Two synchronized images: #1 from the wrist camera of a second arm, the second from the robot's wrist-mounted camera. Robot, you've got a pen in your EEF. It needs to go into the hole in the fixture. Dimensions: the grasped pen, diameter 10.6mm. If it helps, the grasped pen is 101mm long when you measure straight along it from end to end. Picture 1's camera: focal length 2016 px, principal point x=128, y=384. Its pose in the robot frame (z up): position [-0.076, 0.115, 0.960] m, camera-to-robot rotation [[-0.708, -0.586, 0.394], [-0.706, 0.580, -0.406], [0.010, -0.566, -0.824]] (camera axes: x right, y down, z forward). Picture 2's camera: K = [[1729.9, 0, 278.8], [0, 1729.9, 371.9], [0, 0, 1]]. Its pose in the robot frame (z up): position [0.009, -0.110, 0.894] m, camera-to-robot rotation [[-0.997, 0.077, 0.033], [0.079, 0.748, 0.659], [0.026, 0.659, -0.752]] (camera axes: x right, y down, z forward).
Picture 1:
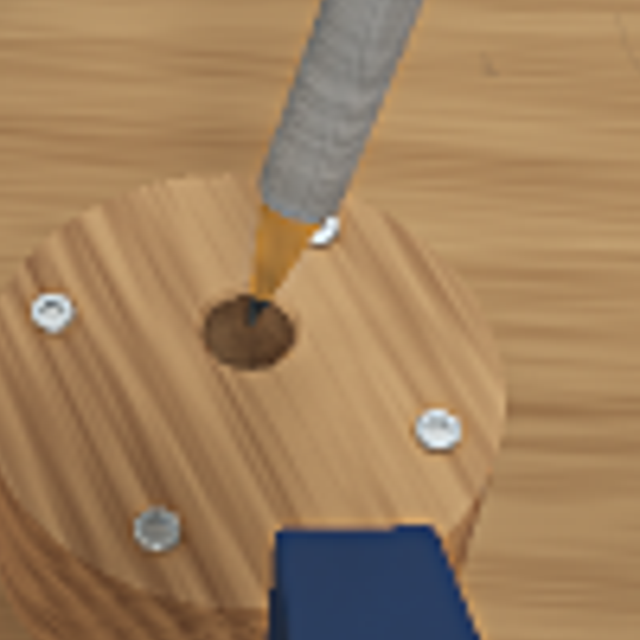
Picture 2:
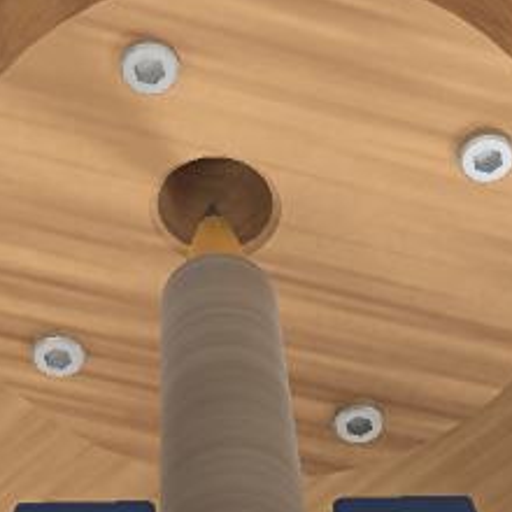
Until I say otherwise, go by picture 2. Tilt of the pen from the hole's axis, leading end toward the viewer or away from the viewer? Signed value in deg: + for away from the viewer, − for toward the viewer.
14

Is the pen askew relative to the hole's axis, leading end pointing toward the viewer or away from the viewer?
Away

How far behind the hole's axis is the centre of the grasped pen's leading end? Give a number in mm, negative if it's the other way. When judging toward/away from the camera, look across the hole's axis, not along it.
-0.4

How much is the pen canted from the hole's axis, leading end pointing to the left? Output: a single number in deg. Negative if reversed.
2
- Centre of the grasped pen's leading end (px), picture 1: x=249, y=323
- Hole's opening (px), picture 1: x=248, y=327
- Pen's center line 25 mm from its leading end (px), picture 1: x=303, y=183
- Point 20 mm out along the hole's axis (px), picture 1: x=258, y=230
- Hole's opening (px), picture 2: x=215, y=209
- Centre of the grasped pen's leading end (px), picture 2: x=212, y=208
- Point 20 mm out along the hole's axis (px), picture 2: x=214, y=334
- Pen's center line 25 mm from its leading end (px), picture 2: x=219, y=312
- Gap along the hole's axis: 0.3 mm
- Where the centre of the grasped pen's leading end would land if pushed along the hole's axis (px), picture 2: x=212, y=206
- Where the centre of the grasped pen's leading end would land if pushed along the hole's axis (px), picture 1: x=249, y=324
